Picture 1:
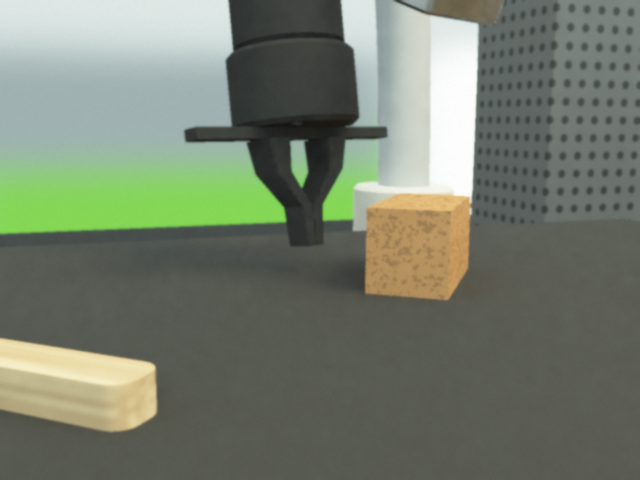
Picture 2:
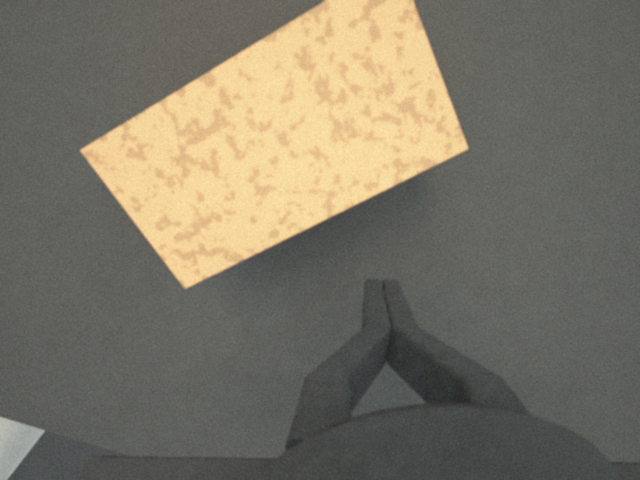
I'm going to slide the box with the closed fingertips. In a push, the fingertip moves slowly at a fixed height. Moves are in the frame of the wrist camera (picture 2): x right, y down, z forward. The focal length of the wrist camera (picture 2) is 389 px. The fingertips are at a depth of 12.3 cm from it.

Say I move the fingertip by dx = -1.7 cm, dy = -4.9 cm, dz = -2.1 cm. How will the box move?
It slides, and turns counterclockwise by about 20° (seen from above).
